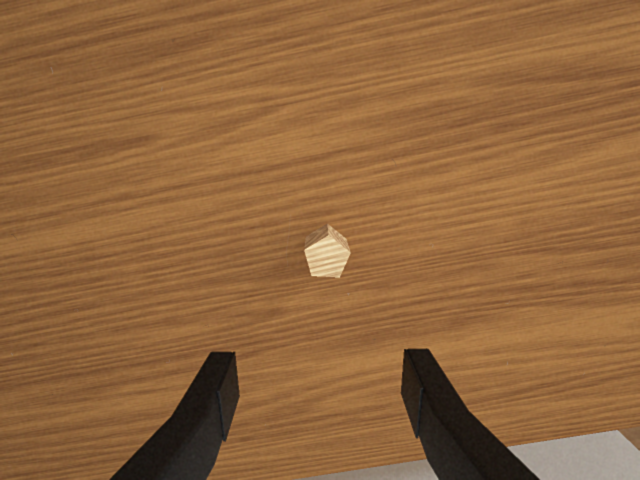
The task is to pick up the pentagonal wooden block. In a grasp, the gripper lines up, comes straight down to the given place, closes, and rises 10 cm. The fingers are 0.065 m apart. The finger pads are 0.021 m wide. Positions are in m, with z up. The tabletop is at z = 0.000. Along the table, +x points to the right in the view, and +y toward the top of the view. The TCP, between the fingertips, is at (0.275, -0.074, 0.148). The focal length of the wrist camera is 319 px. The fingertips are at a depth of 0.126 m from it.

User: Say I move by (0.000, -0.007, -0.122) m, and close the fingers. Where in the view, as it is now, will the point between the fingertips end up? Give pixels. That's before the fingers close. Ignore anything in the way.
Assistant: (319, 271)

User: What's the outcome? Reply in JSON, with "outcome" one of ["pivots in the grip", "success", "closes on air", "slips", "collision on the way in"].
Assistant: {"outcome": "success"}
